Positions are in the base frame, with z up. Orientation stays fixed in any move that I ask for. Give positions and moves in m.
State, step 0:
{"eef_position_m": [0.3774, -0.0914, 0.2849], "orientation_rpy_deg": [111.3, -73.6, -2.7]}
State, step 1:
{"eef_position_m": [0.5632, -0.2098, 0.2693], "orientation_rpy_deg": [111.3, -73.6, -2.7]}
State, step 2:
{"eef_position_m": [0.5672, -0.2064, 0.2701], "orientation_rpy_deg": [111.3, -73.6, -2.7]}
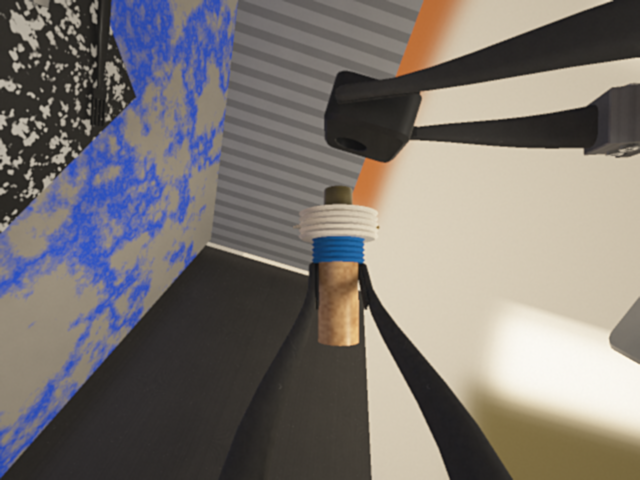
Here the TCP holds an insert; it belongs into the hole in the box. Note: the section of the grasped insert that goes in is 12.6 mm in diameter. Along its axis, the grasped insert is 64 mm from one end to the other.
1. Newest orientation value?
[111.3, -73.6, -2.7]
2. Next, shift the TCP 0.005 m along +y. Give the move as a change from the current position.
[0.0000, 0.0050, 0.0000]
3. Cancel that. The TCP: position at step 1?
[0.5632, -0.2098, 0.2693]
